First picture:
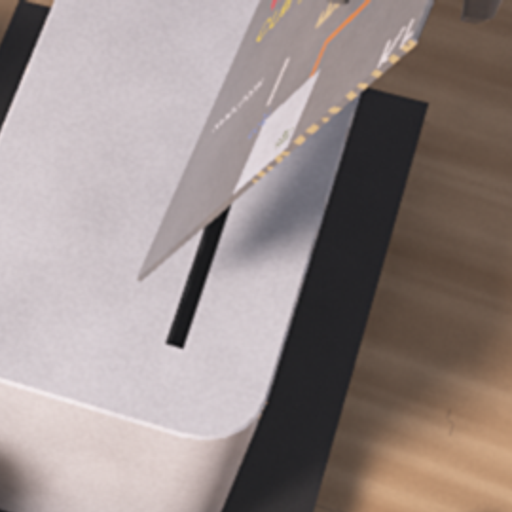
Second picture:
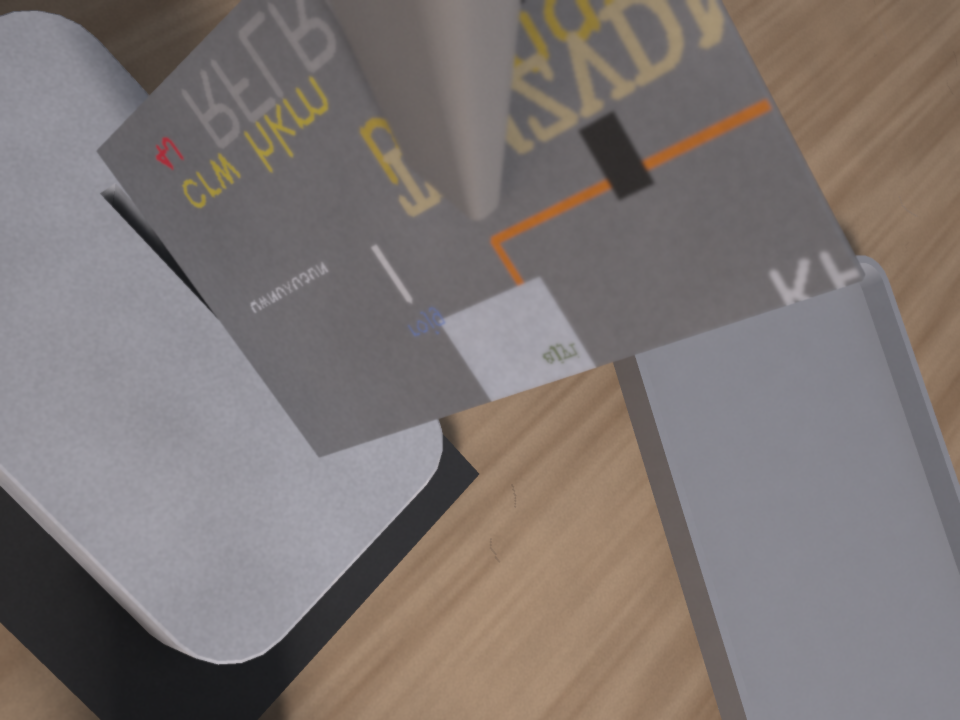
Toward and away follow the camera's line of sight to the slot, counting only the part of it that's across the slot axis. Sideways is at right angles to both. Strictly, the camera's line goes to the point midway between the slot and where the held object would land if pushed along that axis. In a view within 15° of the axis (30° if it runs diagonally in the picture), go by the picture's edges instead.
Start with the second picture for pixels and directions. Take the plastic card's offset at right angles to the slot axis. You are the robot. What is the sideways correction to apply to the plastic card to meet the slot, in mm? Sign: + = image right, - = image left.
+2.4 mm
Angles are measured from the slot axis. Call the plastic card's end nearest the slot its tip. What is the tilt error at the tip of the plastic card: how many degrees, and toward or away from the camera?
12.3° toward the camera
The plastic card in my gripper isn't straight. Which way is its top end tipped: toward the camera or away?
Away from the camera.
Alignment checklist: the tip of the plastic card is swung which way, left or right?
left
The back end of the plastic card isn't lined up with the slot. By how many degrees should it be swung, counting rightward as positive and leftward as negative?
-15.4°
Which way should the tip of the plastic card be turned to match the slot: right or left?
Right
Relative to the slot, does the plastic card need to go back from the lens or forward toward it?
Back from the lens, 5.7 mm.
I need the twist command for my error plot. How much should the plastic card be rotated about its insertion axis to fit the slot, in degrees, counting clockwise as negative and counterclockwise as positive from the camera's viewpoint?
3.2°
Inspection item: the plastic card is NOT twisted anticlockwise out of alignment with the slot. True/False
True
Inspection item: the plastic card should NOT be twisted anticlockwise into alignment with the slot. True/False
False
